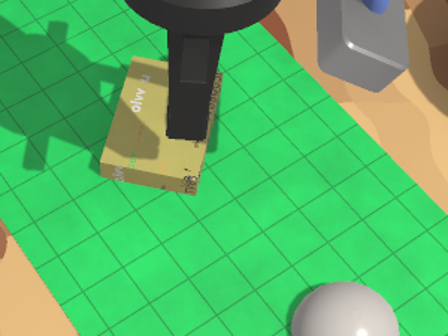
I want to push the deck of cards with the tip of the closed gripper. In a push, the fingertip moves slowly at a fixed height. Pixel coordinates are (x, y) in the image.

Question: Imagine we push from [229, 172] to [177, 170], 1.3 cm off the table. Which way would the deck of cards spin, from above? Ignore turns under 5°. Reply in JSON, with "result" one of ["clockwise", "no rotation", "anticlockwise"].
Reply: {"result": "clockwise"}
